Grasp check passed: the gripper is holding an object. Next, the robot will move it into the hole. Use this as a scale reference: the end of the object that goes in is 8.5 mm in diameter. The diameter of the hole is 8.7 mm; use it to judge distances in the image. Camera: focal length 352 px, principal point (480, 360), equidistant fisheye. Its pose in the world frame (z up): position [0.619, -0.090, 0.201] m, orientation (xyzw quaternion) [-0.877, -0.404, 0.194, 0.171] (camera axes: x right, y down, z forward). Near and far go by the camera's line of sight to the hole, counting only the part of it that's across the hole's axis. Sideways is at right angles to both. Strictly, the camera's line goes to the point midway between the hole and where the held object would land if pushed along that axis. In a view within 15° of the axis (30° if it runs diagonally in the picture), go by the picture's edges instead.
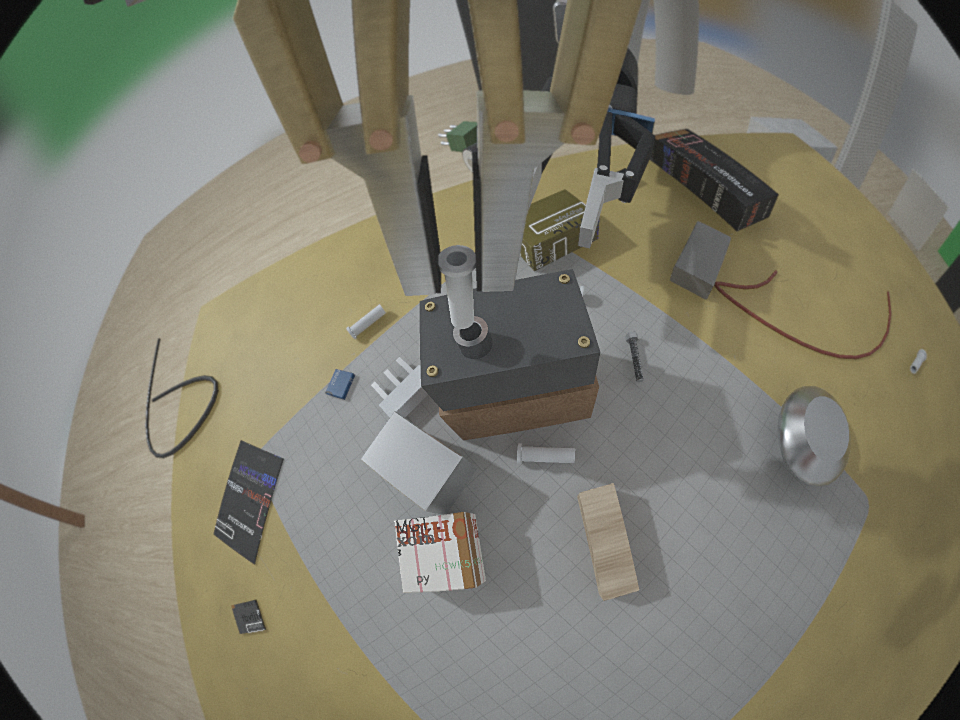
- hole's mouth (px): (470, 330)
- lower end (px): (462, 319)
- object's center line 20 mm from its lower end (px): (459, 284)
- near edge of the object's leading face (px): (466, 328)
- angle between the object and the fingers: 0°

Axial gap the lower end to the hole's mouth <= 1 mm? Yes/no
no
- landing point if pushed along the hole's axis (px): (468, 333)

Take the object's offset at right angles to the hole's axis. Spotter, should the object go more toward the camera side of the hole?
No

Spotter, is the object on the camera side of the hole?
Yes

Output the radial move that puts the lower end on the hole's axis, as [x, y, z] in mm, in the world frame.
[-0.7, 1.2, 0.0]

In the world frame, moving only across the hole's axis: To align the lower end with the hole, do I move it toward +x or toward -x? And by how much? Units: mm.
-x, 0.7 mm

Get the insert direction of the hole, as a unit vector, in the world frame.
[0.00, 0.00, -1.00]

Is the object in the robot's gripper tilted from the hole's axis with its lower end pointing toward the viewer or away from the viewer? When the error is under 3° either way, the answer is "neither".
away

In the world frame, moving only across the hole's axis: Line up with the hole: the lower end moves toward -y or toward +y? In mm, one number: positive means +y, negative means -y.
1.2
